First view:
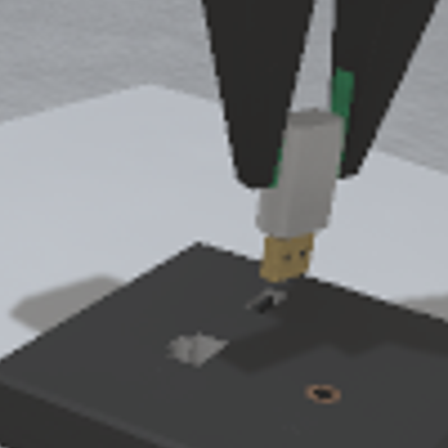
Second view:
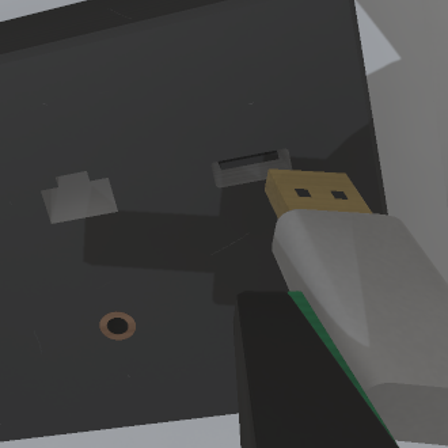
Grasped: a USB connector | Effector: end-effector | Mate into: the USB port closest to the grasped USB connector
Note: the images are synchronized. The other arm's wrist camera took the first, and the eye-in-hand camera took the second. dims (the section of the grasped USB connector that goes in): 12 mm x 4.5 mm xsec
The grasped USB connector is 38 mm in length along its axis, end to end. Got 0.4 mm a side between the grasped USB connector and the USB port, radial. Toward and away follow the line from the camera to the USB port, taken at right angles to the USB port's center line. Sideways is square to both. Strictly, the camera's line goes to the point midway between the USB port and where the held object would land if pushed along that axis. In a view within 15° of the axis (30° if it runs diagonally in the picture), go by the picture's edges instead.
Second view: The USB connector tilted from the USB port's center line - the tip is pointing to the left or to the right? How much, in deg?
Right, 2°
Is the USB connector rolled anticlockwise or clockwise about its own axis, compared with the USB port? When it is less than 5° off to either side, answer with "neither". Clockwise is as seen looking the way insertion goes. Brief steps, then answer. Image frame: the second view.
Across its tip, its midline runs from (265, 179) to (343, 183)
Matched to the USB port, that would run from (265, 188) to (343, 174)
So it's rolled about 17° clockwise
=> Clockwise
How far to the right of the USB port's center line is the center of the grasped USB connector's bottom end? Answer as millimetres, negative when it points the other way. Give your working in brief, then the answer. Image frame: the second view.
Tip at (304, 181), USB port at (251, 168)
Gap along the axis ≈ 4.6 mm
Pushed straight in, it lands at (293, 164)
Its miss has a component of 38.8 px to the right
Scale that way ≈ 6.11 px/mm
Offset = 38.8 / 6.11 = 6.4 mm
=> +6.4
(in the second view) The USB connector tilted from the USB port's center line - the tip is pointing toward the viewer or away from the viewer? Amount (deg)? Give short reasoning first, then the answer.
If it were straight, the USB connector would be seen about 40° from end-on
It's seen about 42° from end-on
Its back end leans 42 - 40 = 2° away from the viewer, so its tip points toward the viewer
=> Toward, 2°
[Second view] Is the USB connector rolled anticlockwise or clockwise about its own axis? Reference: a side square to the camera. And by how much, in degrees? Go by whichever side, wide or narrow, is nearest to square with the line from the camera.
Clockwise, 32°
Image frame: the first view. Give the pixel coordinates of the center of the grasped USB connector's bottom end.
(284, 273)
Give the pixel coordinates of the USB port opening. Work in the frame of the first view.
(265, 300)
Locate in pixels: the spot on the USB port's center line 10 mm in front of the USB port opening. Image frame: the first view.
(270, 260)
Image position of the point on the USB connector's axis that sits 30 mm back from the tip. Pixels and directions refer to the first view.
(303, 152)
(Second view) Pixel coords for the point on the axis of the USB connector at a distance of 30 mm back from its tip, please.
(399, 347)
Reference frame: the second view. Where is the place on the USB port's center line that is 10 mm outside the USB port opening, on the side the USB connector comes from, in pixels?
(271, 206)
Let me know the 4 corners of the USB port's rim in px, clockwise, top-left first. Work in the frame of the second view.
(210, 162), (288, 147), (293, 174), (216, 188)
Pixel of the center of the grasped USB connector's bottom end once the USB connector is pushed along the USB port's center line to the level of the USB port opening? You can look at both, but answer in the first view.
(282, 291)
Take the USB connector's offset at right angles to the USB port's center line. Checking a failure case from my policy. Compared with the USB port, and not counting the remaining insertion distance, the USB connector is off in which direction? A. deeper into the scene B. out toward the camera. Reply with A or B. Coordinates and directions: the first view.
A
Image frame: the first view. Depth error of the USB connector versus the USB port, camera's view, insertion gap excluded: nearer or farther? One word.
farther
